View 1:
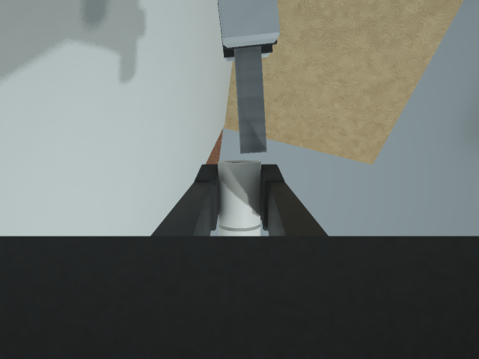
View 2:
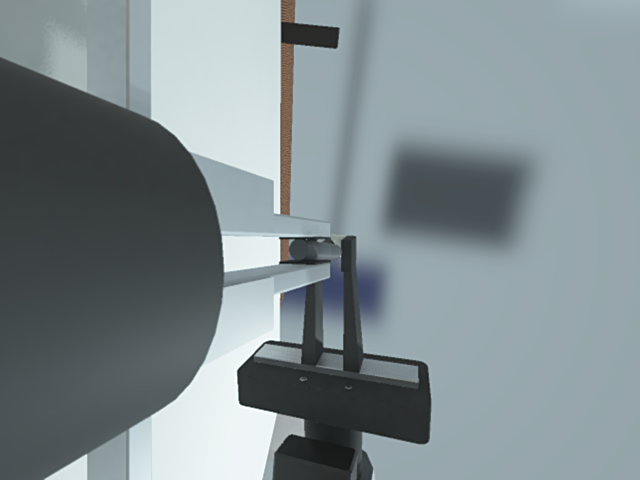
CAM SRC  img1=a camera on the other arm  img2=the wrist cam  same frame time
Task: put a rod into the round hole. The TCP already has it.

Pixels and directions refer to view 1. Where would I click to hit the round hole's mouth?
(239, 161)
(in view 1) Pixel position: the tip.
(253, 152)
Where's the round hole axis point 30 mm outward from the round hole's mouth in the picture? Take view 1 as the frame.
(239, 87)
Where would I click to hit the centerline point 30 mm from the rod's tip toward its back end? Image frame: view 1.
(249, 77)
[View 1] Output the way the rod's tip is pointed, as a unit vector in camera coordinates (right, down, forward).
[0.06, 1.00, 0.08]
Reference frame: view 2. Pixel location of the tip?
(334, 252)
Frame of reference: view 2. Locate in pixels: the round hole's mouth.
(327, 247)
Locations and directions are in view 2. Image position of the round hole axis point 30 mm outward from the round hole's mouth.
(314, 248)
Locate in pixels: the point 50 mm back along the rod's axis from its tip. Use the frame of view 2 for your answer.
(306, 249)
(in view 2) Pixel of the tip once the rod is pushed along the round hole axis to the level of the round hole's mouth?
(335, 251)
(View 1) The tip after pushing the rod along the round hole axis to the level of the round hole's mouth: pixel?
(253, 162)
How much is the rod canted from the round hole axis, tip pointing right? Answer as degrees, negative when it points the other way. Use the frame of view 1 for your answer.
+4
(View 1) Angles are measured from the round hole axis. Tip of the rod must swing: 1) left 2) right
1
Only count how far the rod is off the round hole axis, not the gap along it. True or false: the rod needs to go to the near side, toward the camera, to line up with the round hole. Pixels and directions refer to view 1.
False
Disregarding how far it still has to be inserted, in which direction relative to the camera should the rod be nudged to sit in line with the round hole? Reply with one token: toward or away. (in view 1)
away
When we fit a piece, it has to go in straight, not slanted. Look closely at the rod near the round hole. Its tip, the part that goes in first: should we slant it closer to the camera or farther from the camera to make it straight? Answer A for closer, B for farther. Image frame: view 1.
B
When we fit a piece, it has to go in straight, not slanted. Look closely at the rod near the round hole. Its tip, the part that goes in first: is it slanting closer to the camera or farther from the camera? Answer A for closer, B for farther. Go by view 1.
A
